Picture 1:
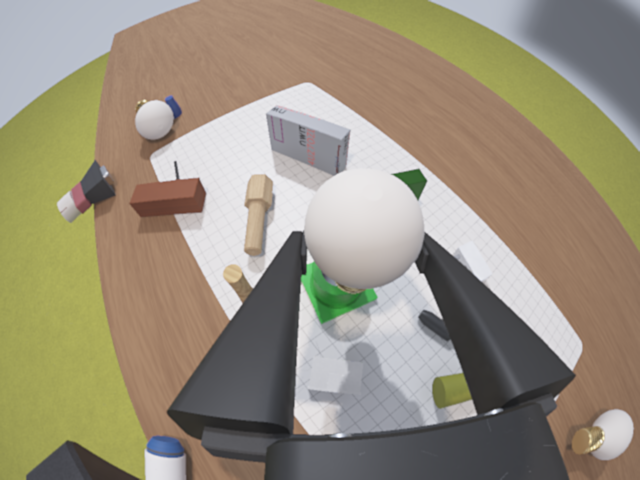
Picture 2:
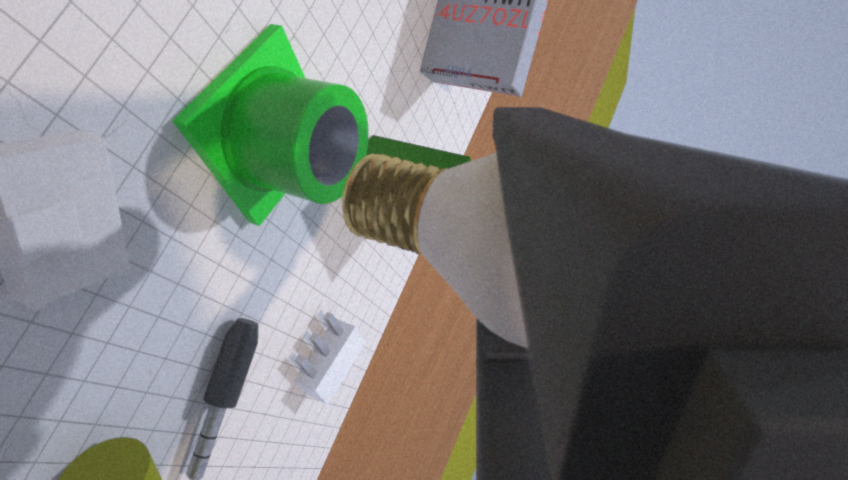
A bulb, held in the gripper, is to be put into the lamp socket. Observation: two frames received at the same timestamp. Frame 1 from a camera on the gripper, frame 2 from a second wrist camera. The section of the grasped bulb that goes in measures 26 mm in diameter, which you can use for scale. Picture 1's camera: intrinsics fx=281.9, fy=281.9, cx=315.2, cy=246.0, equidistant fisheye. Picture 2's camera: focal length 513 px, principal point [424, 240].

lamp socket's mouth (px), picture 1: [339, 268]
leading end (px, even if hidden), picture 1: [353, 274]
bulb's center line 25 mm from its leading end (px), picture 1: [357, 258]
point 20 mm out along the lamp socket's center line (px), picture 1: [341, 256]
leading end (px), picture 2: [366, 194]
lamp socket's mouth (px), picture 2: [335, 146]
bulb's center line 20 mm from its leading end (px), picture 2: [423, 209]
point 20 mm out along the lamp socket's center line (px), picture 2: [385, 158]
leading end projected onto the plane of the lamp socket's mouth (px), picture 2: [311, 179]
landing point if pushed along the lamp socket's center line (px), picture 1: [349, 286]
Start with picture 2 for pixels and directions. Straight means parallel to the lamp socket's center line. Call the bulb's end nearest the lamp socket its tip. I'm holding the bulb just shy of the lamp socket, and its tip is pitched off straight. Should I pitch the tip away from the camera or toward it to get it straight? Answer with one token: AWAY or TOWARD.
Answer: TOWARD
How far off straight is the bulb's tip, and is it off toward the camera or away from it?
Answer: 2°, away from the camera
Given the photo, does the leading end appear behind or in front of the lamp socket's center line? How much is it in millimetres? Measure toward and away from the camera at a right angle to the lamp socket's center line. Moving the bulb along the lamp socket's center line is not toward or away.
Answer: 8.4 mm in front
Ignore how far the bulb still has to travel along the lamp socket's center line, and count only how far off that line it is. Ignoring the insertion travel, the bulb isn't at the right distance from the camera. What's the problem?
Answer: It's too close to the camera.
